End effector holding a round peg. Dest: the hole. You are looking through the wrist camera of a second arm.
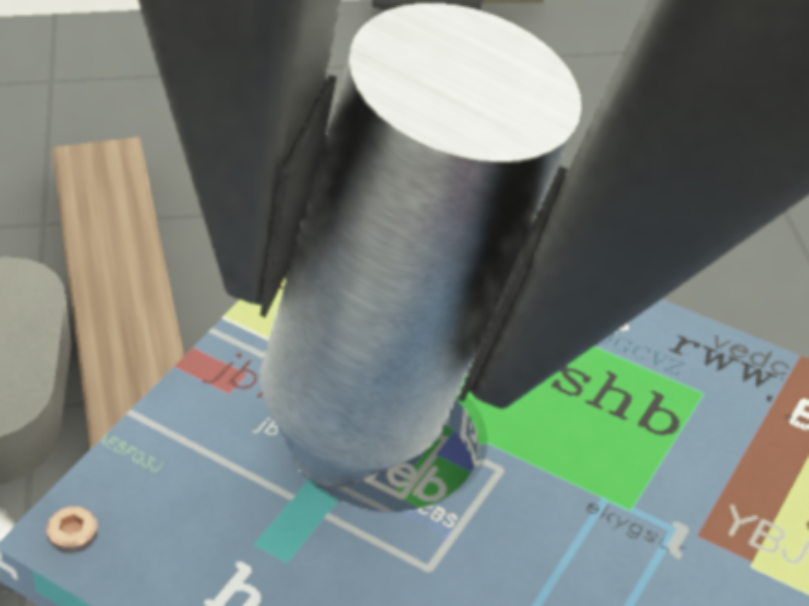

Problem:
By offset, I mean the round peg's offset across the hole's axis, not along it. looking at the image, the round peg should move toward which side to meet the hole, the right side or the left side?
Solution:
the right side

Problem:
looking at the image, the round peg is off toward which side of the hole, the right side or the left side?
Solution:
the left side

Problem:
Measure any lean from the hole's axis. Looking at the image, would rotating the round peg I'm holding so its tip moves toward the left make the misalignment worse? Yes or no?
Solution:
Yes

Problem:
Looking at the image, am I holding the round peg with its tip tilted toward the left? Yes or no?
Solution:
Yes

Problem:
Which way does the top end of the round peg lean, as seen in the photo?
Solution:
Right

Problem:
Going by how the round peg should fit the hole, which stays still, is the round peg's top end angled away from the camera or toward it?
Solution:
The top end is angled 4 degrees toward the camera.

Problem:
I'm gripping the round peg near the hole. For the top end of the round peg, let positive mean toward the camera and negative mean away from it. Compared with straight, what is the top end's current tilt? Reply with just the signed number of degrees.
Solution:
4

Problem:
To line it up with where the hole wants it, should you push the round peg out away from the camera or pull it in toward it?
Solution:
Push out

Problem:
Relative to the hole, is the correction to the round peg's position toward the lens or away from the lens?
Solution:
Away from the lens
